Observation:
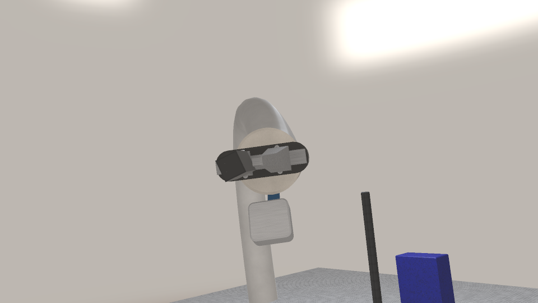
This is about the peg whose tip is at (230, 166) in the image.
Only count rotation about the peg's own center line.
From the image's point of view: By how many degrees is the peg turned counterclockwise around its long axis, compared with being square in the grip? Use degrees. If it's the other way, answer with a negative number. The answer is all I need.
18
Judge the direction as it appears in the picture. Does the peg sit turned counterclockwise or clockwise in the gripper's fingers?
counterclockwise
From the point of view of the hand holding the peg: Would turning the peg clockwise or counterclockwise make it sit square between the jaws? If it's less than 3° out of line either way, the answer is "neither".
counterclockwise
